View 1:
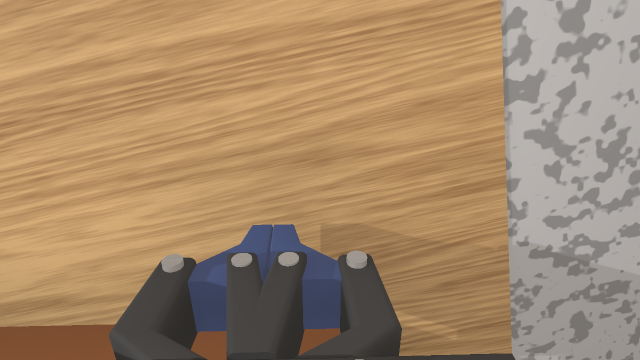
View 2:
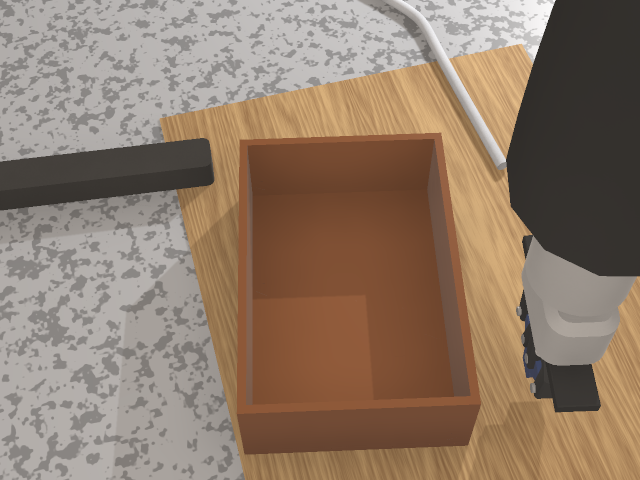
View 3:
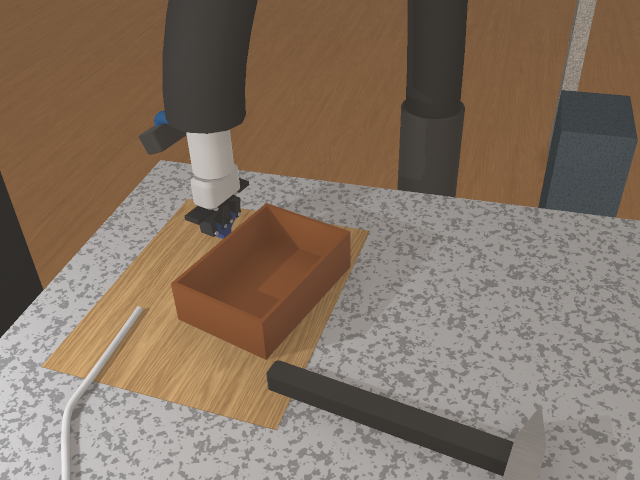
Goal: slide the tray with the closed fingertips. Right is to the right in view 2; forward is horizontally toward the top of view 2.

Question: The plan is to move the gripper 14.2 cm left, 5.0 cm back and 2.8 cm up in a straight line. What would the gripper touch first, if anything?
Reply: The tray
